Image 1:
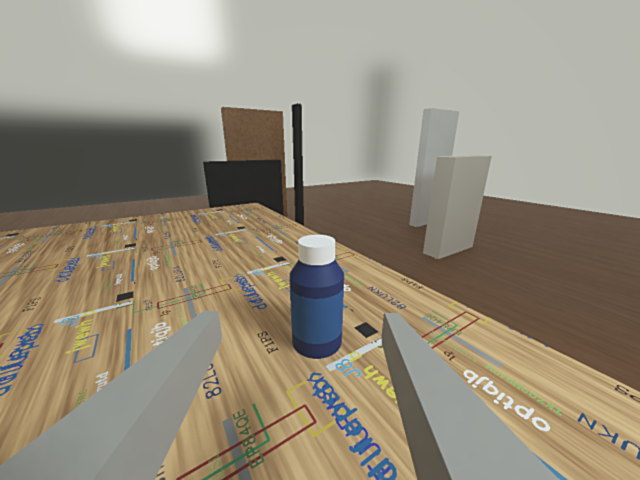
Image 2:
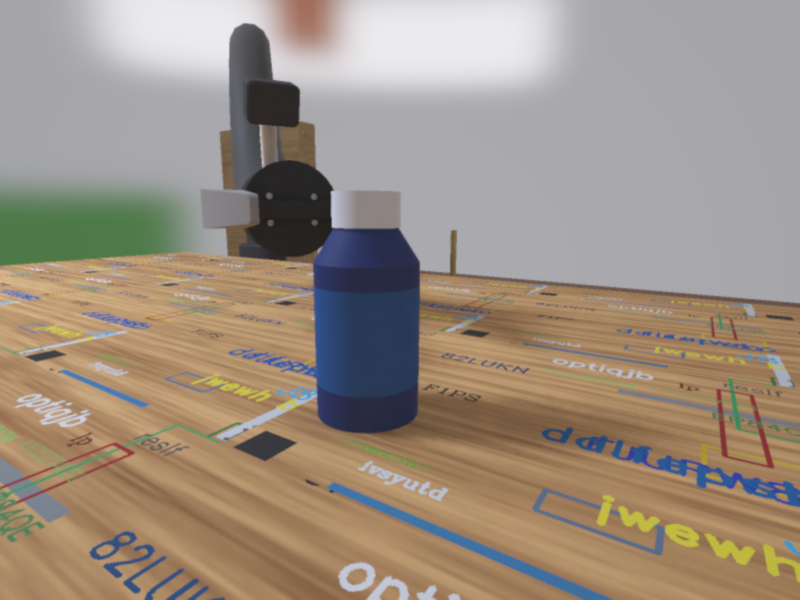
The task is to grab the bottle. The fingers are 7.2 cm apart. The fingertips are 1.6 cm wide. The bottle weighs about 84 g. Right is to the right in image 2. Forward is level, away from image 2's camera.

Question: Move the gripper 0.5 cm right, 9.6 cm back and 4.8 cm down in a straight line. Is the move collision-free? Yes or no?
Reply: No
